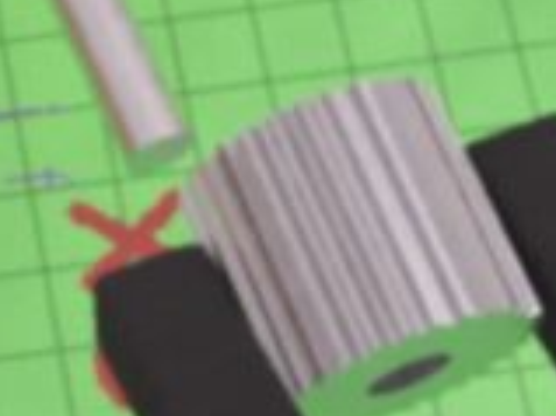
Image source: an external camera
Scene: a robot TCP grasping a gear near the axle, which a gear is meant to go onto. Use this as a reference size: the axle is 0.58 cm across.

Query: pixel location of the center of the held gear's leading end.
(306, 149)

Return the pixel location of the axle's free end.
(159, 154)

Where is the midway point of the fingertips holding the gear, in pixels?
(329, 227)

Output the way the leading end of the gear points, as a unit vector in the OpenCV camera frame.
[-0.34, -0.87, 0.35]

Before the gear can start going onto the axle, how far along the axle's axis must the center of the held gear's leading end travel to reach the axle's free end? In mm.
3.5 mm

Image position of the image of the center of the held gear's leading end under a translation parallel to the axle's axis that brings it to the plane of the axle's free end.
(287, 112)

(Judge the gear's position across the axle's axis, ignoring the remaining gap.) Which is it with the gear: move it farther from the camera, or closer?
Move it closer to the camera, 3.7 mm.

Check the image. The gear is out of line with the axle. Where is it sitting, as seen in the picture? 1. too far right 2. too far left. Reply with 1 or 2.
1

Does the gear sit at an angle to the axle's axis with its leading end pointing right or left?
right

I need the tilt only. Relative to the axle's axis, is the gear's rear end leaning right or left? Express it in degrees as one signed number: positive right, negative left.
-2
